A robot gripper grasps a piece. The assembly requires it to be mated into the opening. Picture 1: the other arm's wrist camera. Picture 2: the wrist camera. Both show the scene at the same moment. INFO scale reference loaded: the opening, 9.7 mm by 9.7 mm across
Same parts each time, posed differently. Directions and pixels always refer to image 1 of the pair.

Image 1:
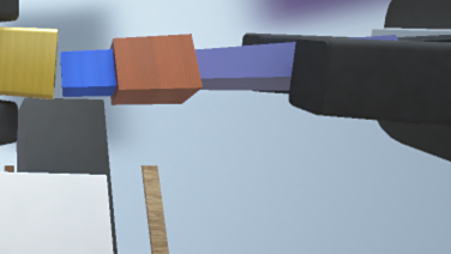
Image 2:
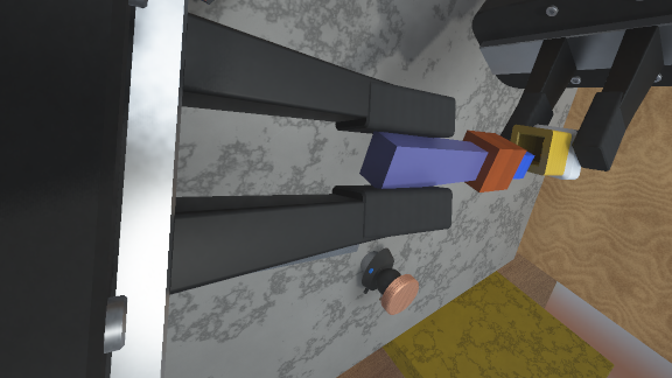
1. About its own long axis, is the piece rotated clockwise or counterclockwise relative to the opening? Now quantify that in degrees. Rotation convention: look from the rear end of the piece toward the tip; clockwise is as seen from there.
clockwise, 16°
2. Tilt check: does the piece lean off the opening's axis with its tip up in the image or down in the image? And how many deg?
down, 6°
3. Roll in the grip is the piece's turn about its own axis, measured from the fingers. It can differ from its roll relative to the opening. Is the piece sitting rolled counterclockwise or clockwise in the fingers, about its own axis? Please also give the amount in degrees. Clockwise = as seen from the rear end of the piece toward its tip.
clockwise, 27°
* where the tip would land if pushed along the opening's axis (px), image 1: (55, 74)

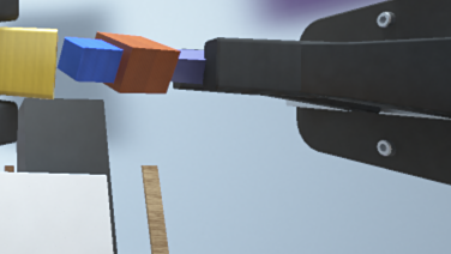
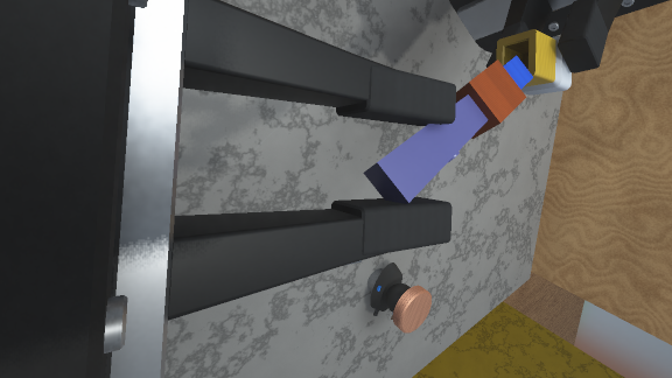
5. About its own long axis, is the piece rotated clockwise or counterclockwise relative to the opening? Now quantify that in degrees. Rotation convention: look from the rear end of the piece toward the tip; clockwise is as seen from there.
counterclockwise, 22°
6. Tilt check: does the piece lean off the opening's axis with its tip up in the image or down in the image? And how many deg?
0°
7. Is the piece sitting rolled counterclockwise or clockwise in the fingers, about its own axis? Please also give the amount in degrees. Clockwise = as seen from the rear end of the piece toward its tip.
counterclockwise, 23°
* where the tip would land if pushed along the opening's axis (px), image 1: (56, 57)
